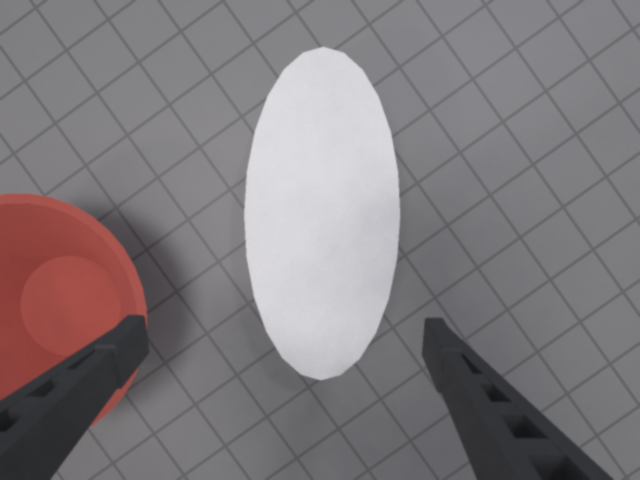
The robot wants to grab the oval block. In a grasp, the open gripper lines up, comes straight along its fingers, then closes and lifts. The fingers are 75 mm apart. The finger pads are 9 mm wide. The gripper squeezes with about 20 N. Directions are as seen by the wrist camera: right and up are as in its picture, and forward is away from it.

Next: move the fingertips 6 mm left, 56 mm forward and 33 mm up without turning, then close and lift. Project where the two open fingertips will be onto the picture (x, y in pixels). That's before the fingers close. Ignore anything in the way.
(192, 223) and (373, 224)

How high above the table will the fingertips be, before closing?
9 mm

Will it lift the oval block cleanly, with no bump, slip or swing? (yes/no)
no
